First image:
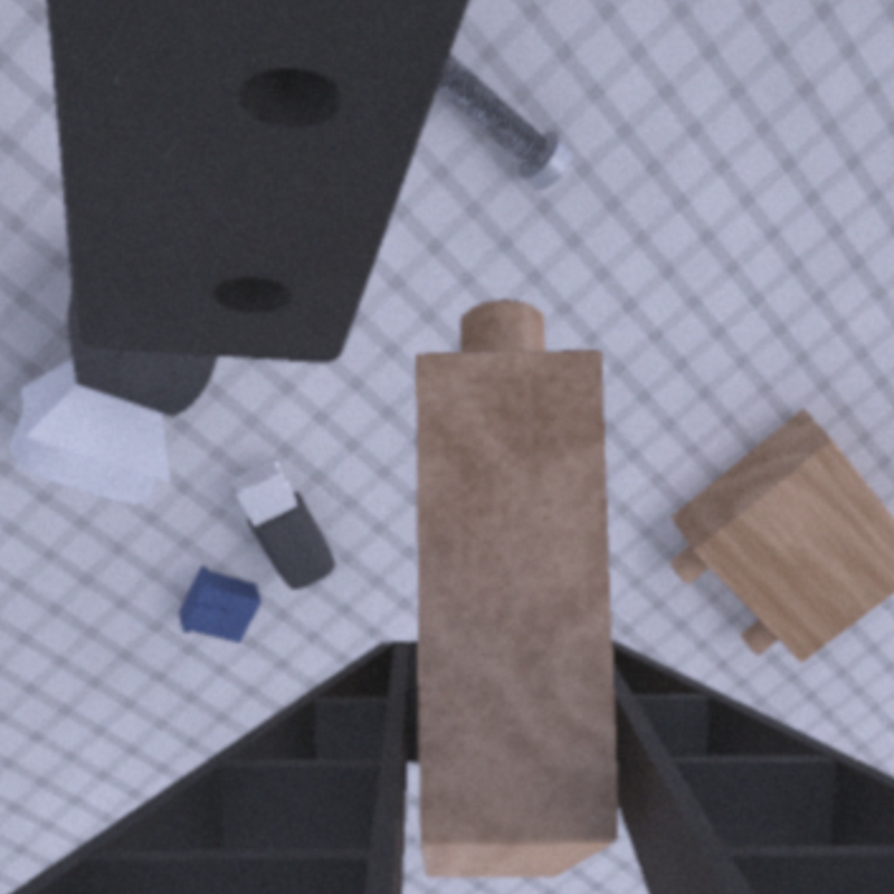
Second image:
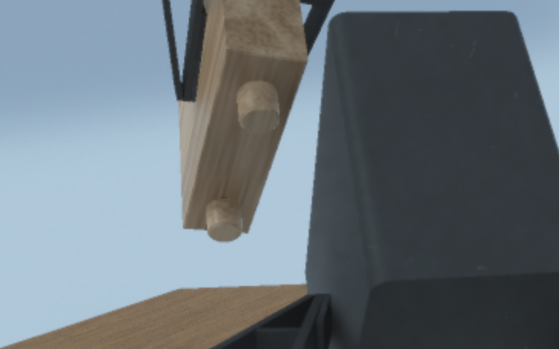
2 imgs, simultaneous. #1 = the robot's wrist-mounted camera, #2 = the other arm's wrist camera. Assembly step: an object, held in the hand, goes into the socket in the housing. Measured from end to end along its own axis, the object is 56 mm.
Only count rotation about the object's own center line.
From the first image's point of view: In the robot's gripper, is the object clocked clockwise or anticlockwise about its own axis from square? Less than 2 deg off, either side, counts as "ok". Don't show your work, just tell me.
ok

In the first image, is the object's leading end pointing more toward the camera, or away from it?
away
